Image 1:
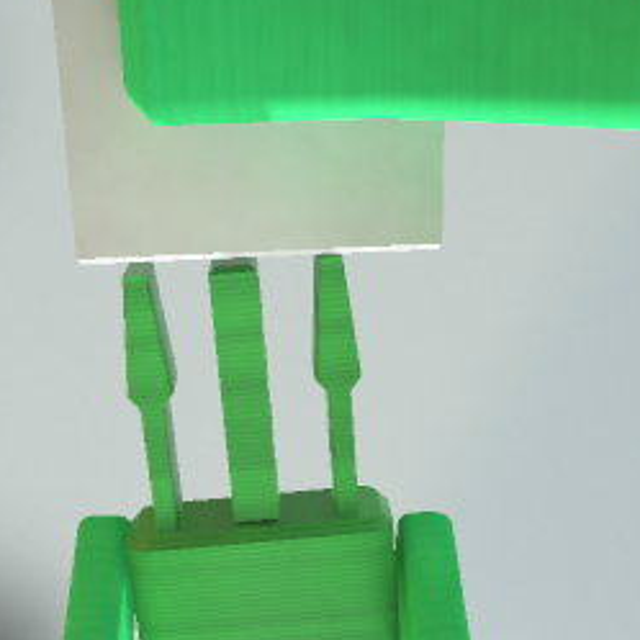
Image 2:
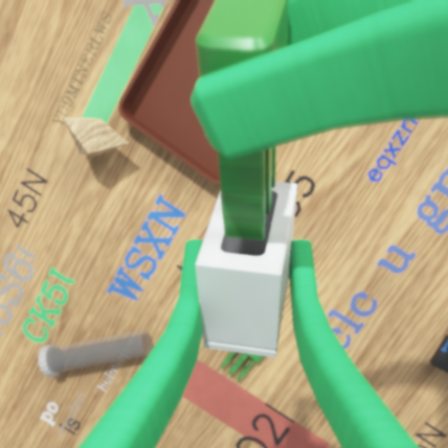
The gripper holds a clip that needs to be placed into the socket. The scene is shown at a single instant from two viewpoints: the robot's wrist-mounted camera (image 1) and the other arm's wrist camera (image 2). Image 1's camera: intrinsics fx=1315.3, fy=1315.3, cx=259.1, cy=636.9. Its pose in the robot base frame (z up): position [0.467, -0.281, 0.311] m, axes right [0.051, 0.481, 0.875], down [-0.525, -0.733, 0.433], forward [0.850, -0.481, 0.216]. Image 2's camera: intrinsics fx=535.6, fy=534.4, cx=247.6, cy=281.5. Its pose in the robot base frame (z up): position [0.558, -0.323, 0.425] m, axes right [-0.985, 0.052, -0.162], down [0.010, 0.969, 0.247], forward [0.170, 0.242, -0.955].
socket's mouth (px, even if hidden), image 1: (259, 243)
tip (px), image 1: (232, 258)
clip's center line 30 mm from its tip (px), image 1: (265, 592)
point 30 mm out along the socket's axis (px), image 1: (273, 583)
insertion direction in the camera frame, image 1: [-0.04, -0.91, -0.41]
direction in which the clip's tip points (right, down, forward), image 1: [-0.09, -0.90, -0.42]
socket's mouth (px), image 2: (250, 219)
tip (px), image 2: (251, 208)
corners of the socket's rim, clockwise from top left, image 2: (238, 186), (278, 191), (264, 257), (218, 252)
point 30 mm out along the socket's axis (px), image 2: (251, 74)
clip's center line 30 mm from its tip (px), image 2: (247, 65)
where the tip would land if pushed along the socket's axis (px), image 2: (251, 212)
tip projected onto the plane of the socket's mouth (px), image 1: (231, 244)

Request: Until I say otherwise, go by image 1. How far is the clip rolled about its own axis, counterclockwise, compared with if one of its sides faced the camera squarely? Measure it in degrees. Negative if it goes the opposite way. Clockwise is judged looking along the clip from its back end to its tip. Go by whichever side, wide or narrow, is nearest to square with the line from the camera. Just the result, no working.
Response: +2

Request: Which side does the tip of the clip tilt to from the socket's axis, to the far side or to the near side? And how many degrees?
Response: near side, 1 degree

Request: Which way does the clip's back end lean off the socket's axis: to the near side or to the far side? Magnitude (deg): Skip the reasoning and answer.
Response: far side, 1 degree

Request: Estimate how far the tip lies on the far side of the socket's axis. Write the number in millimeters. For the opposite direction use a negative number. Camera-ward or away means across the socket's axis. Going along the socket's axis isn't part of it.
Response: +0.2

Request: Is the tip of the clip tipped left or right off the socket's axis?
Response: left
